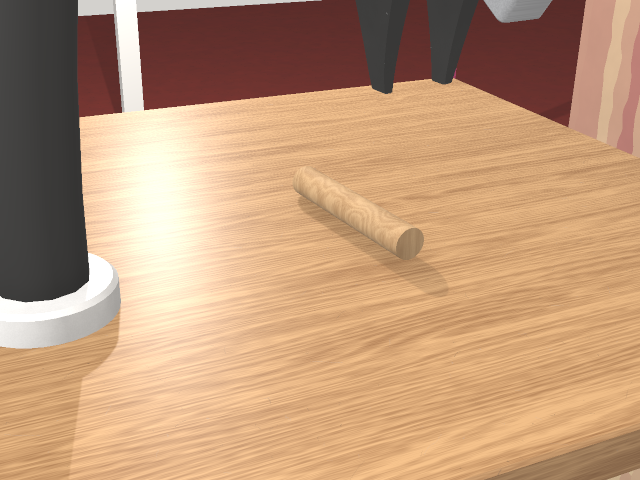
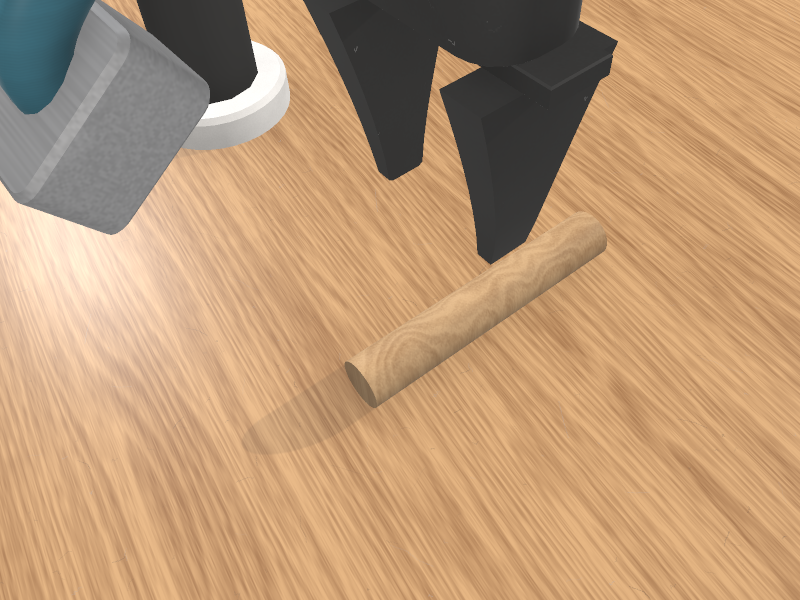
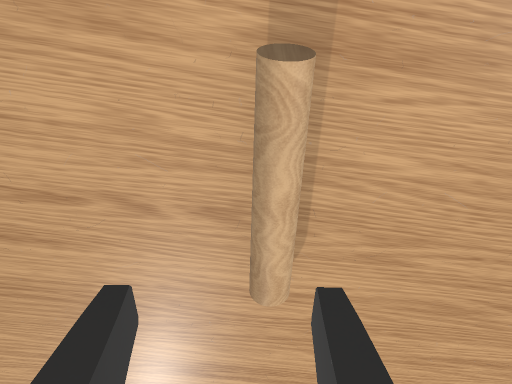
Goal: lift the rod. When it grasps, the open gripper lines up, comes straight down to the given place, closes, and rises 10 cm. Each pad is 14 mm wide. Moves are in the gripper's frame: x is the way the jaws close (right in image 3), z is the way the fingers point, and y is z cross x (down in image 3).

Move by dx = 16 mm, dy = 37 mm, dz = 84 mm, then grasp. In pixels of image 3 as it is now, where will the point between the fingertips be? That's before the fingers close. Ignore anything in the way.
(271, 211)

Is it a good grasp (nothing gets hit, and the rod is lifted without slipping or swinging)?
No

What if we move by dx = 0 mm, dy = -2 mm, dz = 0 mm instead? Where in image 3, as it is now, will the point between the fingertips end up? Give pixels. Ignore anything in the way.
(224, 296)

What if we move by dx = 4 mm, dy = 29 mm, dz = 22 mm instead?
(243, 307)
